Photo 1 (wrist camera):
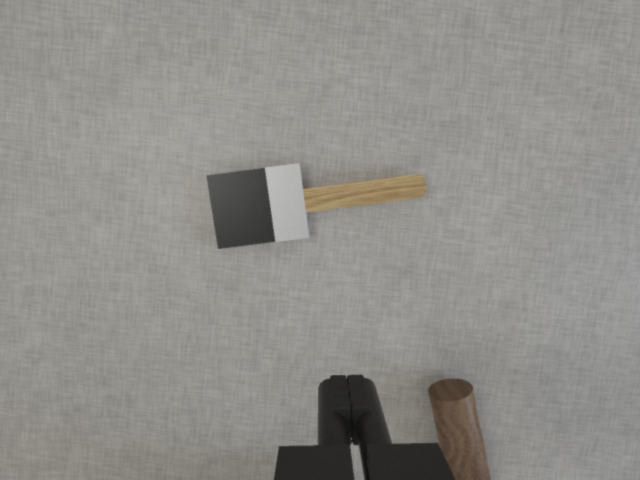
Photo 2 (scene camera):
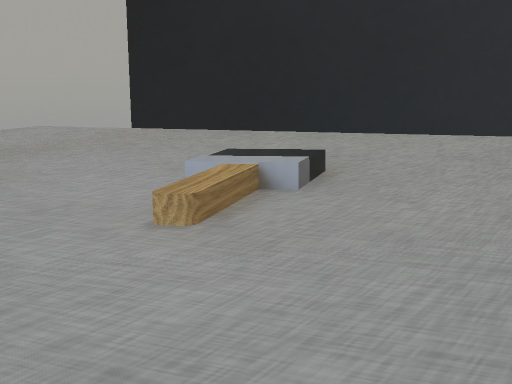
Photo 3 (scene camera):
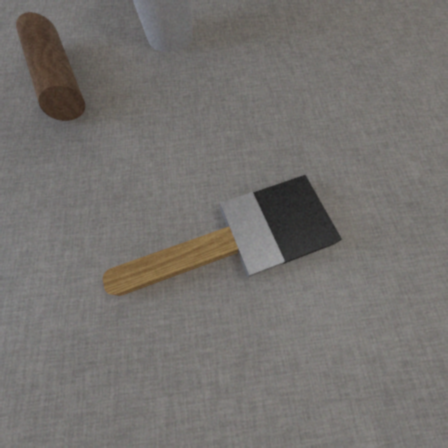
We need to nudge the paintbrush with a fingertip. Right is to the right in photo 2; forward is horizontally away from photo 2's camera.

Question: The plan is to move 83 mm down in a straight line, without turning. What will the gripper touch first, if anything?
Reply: Nothing
